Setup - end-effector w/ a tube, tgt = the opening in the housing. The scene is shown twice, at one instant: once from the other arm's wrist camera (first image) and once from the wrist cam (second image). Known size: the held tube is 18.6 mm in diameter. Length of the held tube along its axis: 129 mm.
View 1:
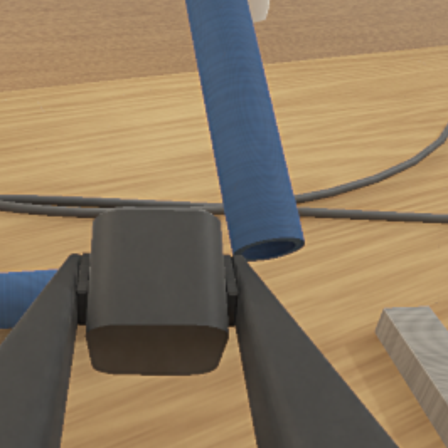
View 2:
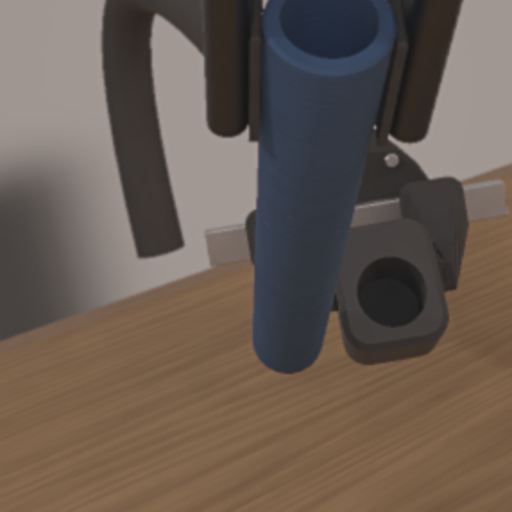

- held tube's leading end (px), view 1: [268, 250]
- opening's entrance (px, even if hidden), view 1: [154, 245]
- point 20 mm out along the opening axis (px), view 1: [154, 176]
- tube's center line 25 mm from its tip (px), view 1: [250, 162]
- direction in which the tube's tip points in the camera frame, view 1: [0.13, 0.91, -0.39]
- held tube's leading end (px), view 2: [287, 338]
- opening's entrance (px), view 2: [391, 291]
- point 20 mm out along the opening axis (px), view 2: [395, 273]
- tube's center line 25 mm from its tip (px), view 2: [292, 302]
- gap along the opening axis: 3 mm
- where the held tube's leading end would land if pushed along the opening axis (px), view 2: [288, 340]
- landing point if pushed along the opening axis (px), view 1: [269, 261]
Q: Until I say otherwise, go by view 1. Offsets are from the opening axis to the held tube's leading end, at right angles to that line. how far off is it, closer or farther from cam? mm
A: farther, 12 mm
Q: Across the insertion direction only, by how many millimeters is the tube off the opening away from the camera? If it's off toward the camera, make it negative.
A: +12 mm
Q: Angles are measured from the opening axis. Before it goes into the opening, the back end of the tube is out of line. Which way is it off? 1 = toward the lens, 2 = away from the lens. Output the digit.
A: 1
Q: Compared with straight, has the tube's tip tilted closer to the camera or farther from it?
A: Farther from the camera.
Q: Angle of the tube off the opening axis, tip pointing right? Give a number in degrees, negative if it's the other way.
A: 6.2
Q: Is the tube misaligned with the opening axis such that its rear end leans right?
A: no
